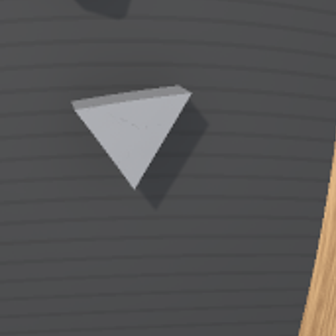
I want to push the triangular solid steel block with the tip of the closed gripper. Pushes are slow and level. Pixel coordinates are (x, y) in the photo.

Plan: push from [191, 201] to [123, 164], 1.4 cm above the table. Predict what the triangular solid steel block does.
It slides, and turns clockwise by about 30° (seen from above).
